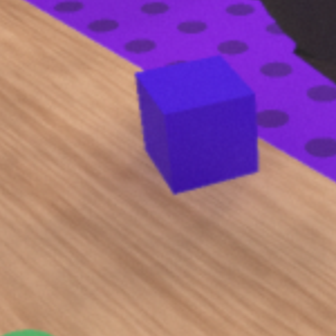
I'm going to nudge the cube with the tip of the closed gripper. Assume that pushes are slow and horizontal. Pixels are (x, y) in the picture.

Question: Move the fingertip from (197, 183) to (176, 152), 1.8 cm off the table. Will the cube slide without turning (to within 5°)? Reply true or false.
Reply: false
